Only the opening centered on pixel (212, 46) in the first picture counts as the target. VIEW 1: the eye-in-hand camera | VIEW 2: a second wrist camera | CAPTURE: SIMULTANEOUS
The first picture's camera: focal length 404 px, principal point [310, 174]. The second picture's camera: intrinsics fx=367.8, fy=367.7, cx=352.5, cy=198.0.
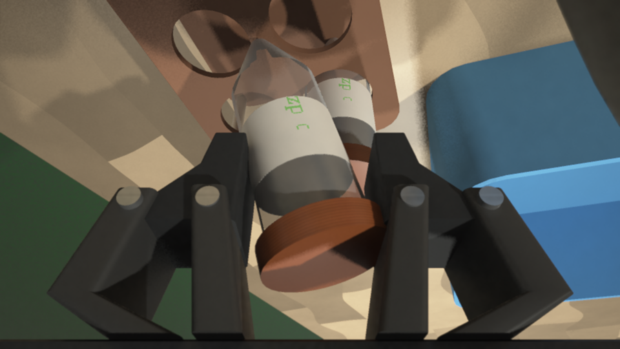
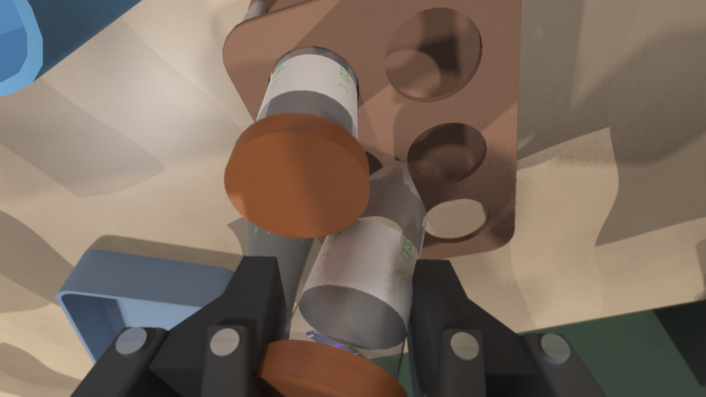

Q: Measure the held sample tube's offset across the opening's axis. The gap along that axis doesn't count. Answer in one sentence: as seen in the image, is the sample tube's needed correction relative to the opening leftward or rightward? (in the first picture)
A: Its needed correction is leftward.
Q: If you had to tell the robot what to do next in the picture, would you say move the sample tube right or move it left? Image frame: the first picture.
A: I'd say move it left.
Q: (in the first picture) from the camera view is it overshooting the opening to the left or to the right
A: to the right
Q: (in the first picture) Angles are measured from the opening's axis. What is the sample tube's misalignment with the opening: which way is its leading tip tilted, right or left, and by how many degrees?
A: Left, 15 degrees
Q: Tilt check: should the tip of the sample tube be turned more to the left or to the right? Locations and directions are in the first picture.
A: right
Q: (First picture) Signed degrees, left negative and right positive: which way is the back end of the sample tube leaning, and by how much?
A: +15°
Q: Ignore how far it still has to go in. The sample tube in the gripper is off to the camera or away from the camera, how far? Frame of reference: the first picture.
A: To the camera, 7 mm.
